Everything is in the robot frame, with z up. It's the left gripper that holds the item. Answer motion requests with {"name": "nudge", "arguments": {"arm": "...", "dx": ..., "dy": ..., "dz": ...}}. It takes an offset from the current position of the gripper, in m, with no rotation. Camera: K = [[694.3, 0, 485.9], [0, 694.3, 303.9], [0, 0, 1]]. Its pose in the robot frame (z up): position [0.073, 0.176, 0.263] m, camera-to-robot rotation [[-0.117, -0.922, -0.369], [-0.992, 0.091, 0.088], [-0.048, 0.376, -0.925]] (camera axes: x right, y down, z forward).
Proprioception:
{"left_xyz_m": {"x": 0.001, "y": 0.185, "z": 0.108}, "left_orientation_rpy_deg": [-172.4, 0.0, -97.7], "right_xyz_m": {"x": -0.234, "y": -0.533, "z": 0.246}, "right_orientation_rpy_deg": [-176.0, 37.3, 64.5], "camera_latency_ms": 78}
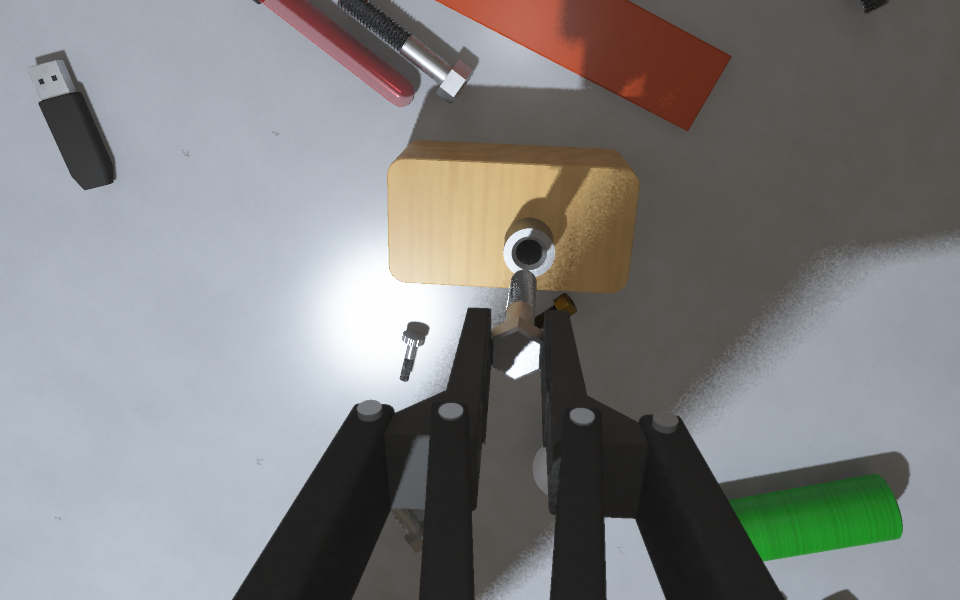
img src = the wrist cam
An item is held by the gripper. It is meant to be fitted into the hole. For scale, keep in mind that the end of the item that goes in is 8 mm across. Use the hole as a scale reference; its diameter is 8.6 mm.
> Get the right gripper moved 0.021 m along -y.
{"name": "nudge", "arguments": {"arm": "right", "dx": 0.000, "dy": -0.021, "dz": 0.000}}

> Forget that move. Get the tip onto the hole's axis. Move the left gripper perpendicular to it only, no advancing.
{"name": "nudge", "arguments": {"arm": "left", "dx": 0.004, "dy": -0.002, "dz": 0.000}}
